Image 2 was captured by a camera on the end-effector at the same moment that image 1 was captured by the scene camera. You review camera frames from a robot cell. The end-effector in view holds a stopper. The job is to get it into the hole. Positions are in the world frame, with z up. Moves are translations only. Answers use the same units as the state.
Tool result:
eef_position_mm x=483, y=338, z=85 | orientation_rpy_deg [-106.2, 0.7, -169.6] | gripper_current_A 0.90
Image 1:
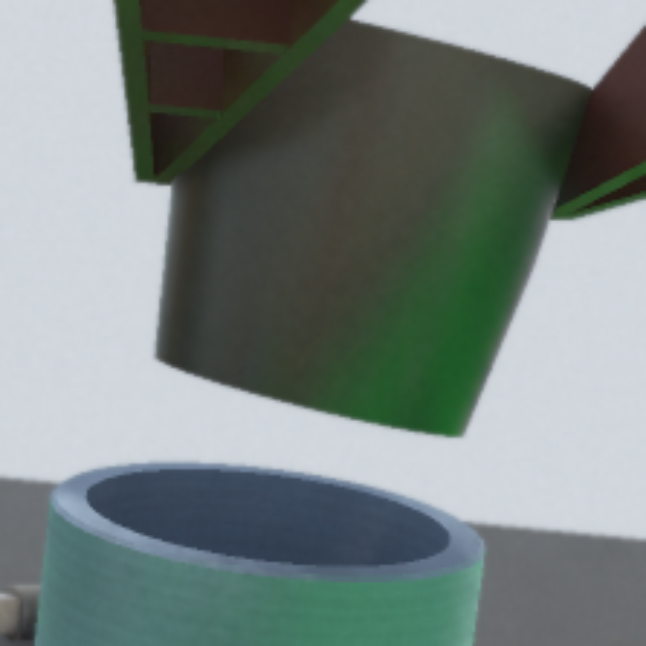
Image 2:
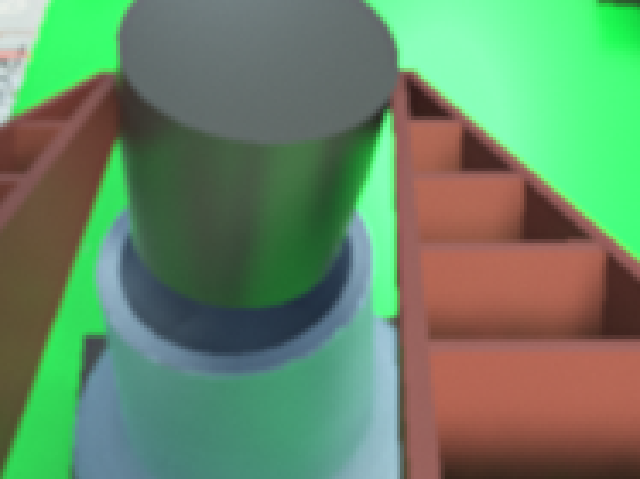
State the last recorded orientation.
[-106.2, 0.7, -169.6]
